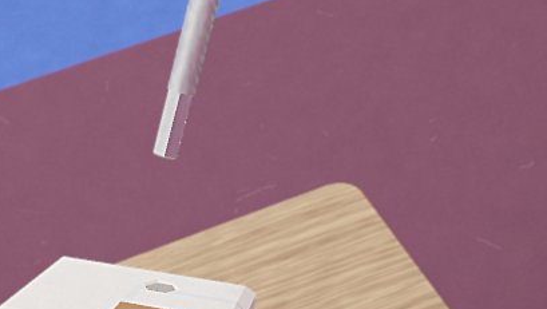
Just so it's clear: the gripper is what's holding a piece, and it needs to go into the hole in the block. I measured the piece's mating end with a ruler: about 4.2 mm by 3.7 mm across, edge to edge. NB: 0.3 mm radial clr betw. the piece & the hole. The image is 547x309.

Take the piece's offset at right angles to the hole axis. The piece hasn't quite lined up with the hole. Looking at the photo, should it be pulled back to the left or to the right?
It should be pulled back to the right.
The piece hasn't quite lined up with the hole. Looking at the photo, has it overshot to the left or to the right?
It has overshot to the left.
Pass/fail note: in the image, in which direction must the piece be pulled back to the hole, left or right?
Right
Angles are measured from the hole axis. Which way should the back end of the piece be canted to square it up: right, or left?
It should be canted left.
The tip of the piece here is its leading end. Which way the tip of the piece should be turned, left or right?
It should be turned to the right.
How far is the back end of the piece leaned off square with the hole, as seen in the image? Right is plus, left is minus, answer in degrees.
10°
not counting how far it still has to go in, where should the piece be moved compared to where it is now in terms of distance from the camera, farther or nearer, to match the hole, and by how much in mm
nearer, 8.8 mm
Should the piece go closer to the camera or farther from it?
Closer
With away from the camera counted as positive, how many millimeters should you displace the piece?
-8.8 mm
